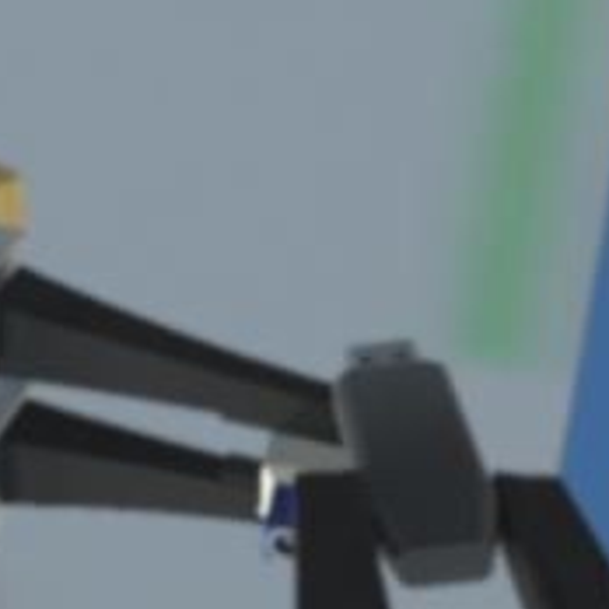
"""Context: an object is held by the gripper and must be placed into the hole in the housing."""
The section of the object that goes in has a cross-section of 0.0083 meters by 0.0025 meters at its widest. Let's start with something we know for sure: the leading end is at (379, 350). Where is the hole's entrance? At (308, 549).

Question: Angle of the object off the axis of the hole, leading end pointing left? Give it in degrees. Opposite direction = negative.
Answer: +13

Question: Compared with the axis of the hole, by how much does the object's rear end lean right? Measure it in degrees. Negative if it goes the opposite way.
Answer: +13

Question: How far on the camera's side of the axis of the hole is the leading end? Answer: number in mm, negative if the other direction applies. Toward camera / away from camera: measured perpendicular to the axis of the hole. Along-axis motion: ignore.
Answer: +33

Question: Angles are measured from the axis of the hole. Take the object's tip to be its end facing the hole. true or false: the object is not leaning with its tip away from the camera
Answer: false

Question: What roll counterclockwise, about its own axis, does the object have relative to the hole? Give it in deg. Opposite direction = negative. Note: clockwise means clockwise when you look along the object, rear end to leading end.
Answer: +9

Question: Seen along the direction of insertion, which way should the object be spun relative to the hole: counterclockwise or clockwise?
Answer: It should be spun clockwise.

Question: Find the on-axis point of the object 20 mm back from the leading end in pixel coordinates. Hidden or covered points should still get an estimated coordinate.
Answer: (414, 464)

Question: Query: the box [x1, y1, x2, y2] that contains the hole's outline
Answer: [273, 535, 344, 563]

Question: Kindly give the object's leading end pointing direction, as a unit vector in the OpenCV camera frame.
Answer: [0.02, -0.37, 0.93]

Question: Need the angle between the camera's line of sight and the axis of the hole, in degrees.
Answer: 43

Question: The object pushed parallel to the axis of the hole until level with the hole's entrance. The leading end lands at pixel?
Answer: (381, 334)

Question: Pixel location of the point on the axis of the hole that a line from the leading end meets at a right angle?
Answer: (305, 569)
